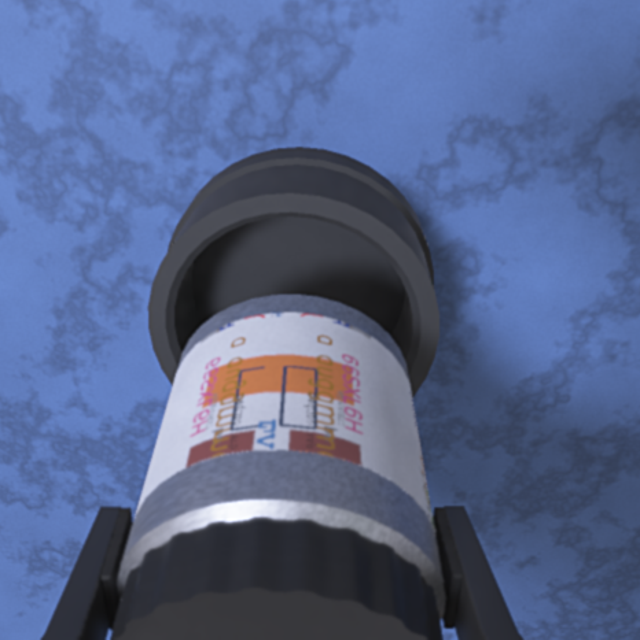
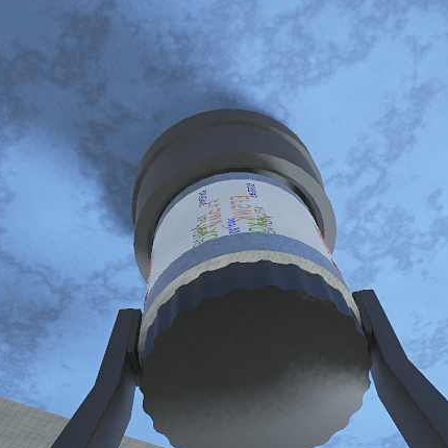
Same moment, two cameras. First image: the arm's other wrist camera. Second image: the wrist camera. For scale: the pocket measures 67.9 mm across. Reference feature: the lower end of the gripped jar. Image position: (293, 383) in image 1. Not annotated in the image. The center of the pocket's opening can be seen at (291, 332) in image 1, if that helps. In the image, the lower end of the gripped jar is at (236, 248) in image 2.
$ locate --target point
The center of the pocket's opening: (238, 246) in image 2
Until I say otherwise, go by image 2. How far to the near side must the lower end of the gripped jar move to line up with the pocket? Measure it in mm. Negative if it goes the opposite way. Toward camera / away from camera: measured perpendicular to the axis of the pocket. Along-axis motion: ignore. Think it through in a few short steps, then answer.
Image 2: leading end at (236, 248), pocket at (238, 246)
Image 1: leading end at (293, 383), pocket at (291, 332)
Let g be the gap along the axis, d the offset away from image 2's camera, and s the offset to the right in image 2
s ≈ -0.6 mm
In image 2 it looks 0.7 mm out along the axis: 0.57 g + 0.82 d = 0.7
In image 1 it looks 13.5 mm out along the axis: 0.52 g - 0.84 d + 0.18 s = 13.5
Solving: g = 13.0 mm, d = -8.2 mm
Answer: -8.2
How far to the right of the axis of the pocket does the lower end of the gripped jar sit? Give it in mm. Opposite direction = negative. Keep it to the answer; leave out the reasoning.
-0.6
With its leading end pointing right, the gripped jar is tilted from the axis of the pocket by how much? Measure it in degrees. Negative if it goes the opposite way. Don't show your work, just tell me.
1
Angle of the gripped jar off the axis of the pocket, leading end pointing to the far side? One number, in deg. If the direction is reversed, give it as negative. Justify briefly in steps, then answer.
If it were straight, the gripped jar would be seen about 35° from end-on
It's seen about 28° from end-on
Its tail end leans 35 - 28 = 7° to the near side, so its leading end points to the far side
Answer: 7
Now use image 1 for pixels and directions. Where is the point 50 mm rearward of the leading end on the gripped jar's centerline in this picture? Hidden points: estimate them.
(283, 554)
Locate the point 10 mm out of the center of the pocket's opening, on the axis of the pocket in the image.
(288, 351)
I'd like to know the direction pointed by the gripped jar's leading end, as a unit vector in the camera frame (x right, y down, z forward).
[0.04, -0.54, 0.84]
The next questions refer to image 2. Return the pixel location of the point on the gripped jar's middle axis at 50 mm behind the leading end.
(249, 327)
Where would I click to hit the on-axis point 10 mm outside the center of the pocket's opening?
(240, 260)
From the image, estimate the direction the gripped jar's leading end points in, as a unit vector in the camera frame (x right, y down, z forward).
[-0.12, -0.46, 0.88]
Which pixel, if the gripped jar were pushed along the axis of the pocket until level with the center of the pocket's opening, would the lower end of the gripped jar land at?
(233, 229)
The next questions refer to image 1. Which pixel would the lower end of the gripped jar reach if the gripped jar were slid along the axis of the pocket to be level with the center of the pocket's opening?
(296, 356)
